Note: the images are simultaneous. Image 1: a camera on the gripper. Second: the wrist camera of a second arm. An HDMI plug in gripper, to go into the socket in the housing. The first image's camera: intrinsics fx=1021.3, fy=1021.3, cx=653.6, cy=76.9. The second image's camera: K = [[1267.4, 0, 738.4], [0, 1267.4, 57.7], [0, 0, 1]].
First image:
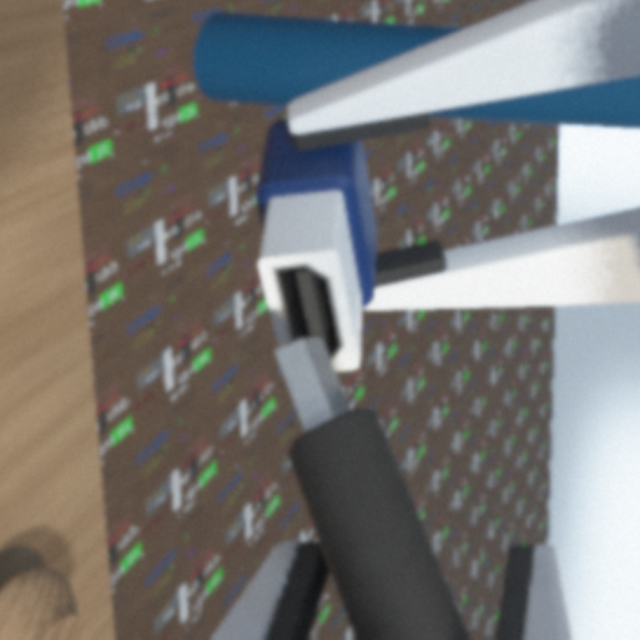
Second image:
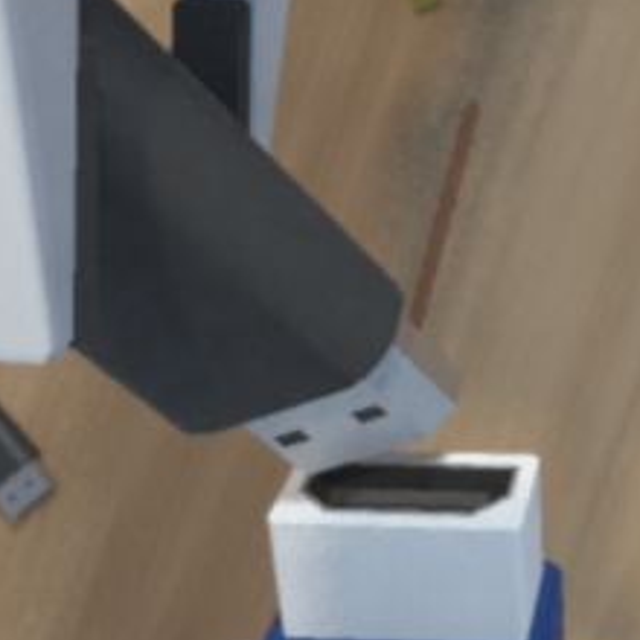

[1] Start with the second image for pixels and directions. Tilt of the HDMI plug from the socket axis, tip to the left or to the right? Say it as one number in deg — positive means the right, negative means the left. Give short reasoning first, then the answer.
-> Tip at (374, 430)
20 mm back along its center line: (180, 260)
If it were straight, that would be at (349, 171)
The difference has a component of 174.1 px to the left
At about 17.15 px/mm, that's 174.1 / 17.15 = 10.2 mm
Its rear end leans asin(10.2 / 20) = 31° that way, so its tip points to the right
Answer: 31
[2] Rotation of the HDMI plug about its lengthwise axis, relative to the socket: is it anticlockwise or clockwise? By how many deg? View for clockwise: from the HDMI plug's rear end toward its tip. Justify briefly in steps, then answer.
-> Across its tip, its midline runs from (368, 458) to (380, 402)
Matched to the socket, that would run from (368, 458) to (379, 402)
So it's rolled about 1° clockwise
Answer: Clockwise, 1 degree
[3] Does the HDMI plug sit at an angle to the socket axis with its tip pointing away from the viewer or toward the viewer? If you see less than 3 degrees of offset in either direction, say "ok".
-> Away
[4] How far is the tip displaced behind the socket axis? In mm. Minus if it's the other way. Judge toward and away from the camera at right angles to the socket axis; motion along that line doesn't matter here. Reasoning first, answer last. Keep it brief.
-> The second image: tip at (374, 430), socket at (407, 487)
The first image: tip at (303, 362), socket at (311, 316)
Let g be the gap along the axis, d the offset away from the second image's camera, and s the offset to the right in the second image
s ≈ -1.9 mm
In the second image it looks 4.2 mm out along the axis: 0.78 g + 0.62 d + 0.01 s = 4.2
In the first image it looks -0.3 mm across the axis (right is positive): -0.86 d - 0.52 s = -0.3
Solving: g = 4.2 mm, d = 1.5 mm
Answer: 1.5
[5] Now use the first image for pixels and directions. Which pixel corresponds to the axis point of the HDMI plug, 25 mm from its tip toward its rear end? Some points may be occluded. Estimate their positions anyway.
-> (395, 599)
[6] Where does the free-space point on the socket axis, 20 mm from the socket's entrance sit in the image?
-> (295, 475)
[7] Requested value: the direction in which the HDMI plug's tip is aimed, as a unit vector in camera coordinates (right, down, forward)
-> [-0.49, -0.77, 0.41]
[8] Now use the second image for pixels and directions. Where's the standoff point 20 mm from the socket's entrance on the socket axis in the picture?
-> (386, 235)
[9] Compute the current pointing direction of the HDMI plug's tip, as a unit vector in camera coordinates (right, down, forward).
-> [0.41, 0.69, 0.60]
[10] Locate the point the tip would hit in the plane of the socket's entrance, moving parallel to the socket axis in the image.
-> (379, 478)
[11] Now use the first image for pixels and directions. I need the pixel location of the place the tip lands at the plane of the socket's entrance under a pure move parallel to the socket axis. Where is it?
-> (306, 333)
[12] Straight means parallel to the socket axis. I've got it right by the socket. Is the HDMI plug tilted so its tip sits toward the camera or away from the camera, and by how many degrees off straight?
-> Tip toward the camera, 22°
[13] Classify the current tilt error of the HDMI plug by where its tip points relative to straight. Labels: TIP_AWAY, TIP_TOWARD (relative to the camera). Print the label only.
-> TIP_TOWARD
